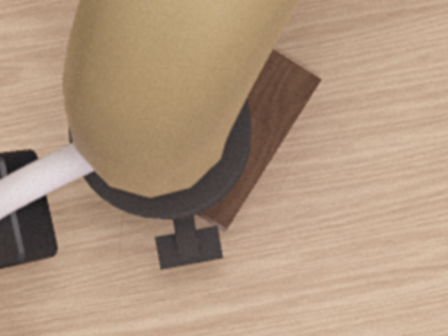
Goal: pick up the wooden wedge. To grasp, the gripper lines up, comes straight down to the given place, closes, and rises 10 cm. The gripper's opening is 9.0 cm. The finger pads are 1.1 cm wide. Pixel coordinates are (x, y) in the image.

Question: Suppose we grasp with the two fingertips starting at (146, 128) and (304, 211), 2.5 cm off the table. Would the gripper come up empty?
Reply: No.
